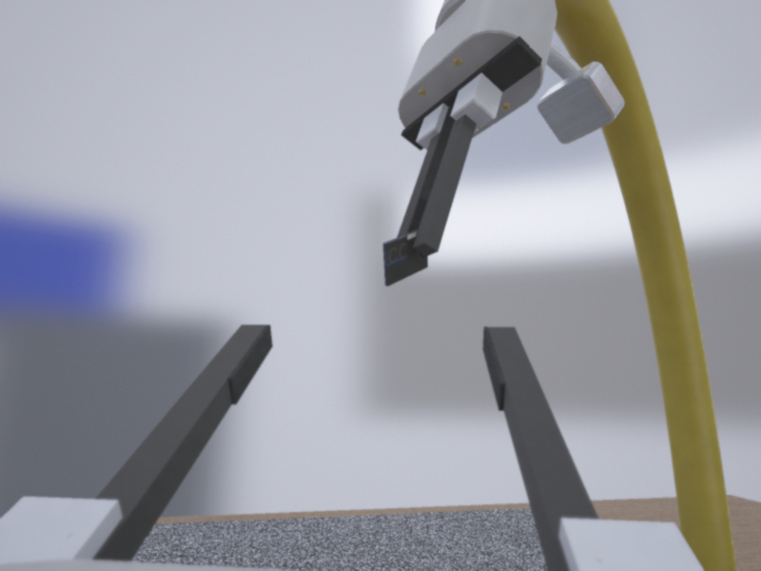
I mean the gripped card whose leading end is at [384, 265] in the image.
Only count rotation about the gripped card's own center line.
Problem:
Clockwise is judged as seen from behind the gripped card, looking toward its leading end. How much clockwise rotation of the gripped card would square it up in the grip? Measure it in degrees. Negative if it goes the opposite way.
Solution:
31.9
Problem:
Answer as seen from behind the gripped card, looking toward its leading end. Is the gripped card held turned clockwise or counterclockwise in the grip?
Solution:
Counterclockwise
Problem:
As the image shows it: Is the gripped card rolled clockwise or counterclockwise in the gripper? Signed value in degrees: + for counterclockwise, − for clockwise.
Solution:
-31.9
